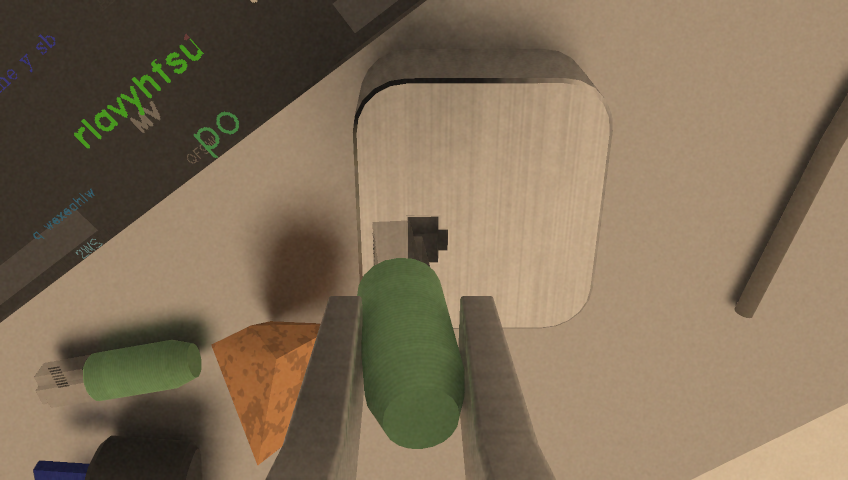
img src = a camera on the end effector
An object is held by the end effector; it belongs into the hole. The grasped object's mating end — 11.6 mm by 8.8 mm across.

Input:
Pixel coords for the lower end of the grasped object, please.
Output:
[391, 249]
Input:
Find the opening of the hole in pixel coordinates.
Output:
[423, 240]
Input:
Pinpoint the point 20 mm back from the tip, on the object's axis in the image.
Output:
[402, 310]
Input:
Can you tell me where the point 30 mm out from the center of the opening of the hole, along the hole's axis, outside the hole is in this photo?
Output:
[425, 310]
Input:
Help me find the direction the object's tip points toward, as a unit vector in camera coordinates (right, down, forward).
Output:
[-0.12, -0.46, 0.88]
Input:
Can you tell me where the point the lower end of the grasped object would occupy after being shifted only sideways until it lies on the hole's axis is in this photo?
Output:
[425, 328]
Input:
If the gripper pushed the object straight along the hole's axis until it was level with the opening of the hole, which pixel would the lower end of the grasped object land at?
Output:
[395, 171]
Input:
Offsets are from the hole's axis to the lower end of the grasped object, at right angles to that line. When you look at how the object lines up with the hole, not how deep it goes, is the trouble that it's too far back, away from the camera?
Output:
No
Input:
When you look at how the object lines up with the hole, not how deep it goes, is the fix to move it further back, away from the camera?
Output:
Yes
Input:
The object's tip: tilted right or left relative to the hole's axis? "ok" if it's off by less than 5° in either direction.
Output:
left
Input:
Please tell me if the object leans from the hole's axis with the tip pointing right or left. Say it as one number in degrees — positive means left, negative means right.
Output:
+6
